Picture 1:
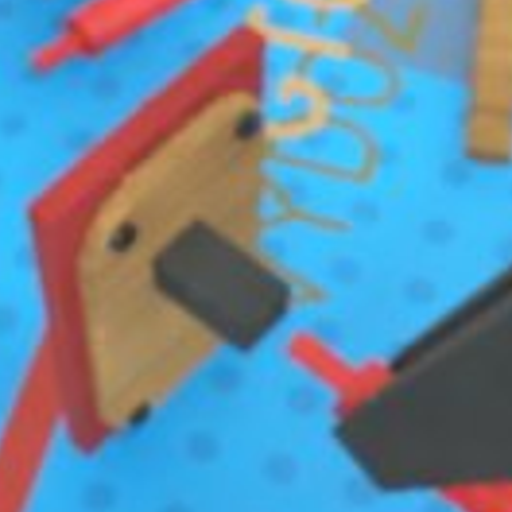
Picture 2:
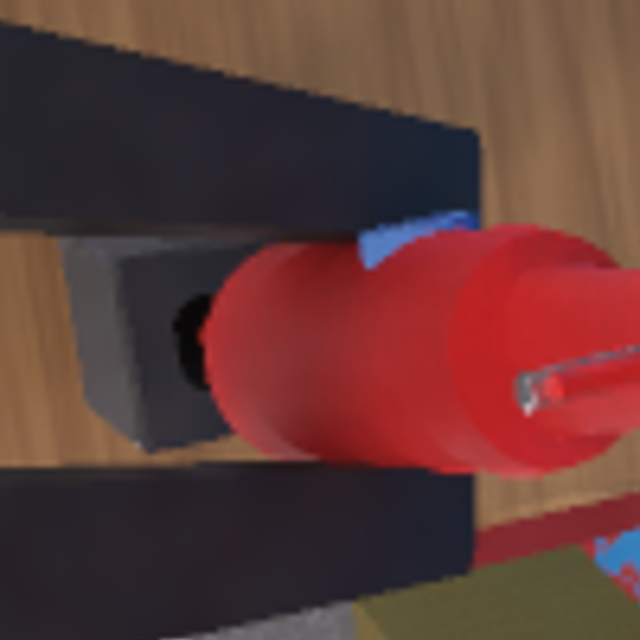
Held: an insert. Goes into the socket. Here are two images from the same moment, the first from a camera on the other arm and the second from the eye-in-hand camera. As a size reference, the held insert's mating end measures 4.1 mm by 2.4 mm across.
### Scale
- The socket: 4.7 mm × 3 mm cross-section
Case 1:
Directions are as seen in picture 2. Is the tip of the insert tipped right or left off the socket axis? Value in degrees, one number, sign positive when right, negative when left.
-8
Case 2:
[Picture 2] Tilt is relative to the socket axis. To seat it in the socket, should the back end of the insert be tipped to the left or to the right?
left
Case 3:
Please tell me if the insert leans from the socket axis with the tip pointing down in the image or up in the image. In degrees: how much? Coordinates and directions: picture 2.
6° down
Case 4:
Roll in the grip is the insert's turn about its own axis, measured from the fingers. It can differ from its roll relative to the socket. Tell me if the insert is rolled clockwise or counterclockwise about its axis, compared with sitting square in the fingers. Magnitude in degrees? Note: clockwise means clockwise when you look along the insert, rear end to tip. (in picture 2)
12° counterclockwise
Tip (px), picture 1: x=292, y=340
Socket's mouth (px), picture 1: x=268, y=321
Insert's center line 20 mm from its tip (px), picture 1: x=413, y=431
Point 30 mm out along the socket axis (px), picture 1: x=445, y=456
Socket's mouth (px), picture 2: x=209, y=342
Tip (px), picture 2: x=230, y=352
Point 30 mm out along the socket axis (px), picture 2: x=352, y=422
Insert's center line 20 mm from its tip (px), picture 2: x=390, y=351
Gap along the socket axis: 4 mm
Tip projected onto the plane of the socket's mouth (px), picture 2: x=212, y=342
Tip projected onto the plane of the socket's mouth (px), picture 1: x=268, y=322
